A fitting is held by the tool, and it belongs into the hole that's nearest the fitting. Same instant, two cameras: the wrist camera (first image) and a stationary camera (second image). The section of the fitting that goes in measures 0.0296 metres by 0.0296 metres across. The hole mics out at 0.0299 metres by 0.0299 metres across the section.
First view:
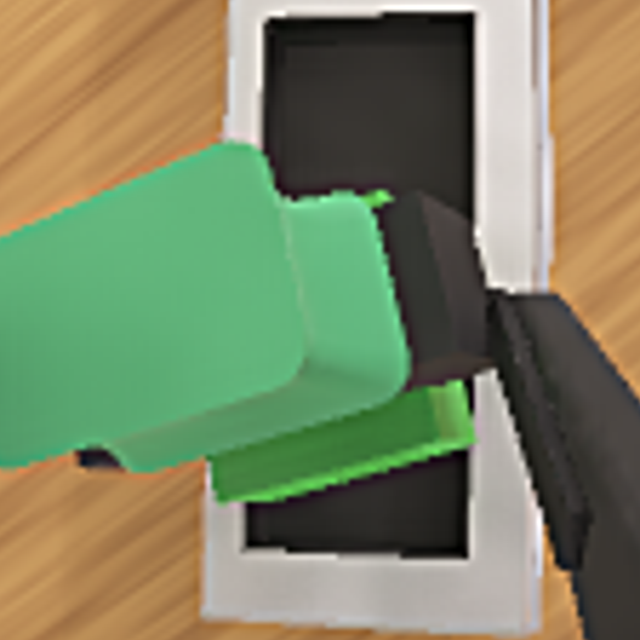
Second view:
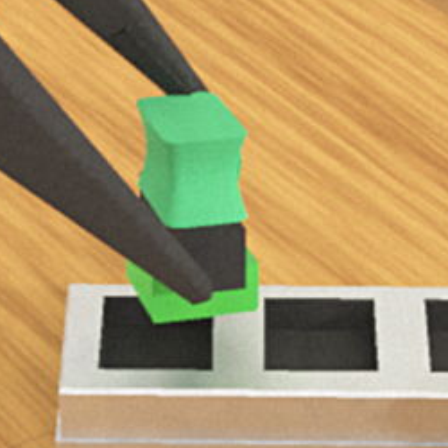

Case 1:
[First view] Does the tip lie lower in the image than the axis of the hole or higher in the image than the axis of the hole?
higher

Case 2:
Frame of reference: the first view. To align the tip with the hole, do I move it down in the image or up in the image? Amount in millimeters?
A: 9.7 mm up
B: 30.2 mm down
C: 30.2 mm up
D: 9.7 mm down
D

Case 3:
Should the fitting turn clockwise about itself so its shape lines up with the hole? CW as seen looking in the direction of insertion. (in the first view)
yes

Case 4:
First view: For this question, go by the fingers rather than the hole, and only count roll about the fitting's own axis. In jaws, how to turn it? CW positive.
+17°

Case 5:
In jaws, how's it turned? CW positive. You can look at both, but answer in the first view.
-17°

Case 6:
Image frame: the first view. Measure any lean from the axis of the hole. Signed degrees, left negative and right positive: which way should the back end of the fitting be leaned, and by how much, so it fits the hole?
+15°

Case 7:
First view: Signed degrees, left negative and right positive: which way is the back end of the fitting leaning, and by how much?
-15°
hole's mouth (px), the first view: (357, 440)
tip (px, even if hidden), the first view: (346, 360)
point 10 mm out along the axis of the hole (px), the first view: (346, 438)
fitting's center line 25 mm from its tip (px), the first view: (254, 341)
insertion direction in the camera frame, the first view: [0.24, 0.14, 0.96]
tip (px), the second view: (191, 296)
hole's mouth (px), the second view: (156, 332)
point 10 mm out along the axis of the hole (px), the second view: (156, 304)
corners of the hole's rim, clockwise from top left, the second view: (105, 297), (211, 298), (210, 368), (100, 367)
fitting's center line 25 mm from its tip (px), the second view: (191, 211)
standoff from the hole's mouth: 13.3 mm
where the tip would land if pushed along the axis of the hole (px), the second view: (192, 333)
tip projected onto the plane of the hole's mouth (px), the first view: (361, 369)
